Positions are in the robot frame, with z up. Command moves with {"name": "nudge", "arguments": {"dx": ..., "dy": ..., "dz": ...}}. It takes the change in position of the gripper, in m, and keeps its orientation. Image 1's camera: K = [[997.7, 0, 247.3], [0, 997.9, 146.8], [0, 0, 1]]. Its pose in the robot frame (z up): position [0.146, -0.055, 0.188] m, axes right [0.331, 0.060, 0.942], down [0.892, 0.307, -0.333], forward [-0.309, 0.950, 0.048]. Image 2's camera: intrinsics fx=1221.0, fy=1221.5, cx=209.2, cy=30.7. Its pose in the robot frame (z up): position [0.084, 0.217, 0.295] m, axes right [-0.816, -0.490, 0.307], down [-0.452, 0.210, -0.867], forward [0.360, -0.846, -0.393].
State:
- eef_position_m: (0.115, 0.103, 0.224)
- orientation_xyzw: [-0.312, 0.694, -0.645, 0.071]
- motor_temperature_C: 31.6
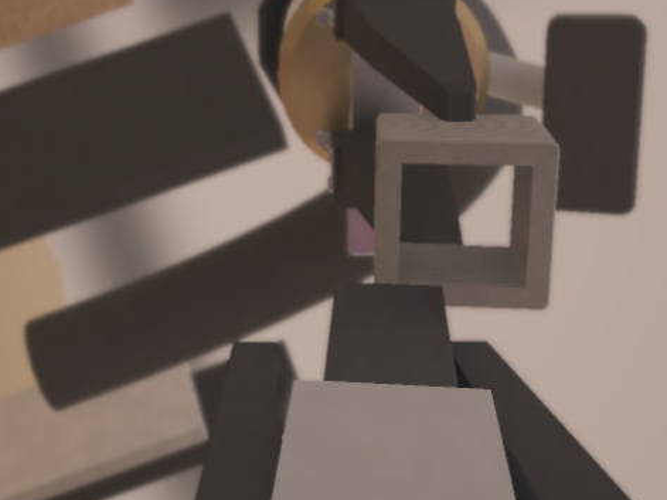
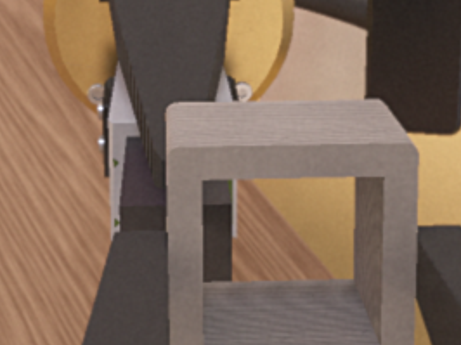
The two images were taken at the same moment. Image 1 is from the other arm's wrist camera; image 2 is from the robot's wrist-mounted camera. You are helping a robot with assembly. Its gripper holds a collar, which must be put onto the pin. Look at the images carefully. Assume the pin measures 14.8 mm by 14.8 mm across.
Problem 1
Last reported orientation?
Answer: [-0.312, 0.694, -0.645, 0.071]
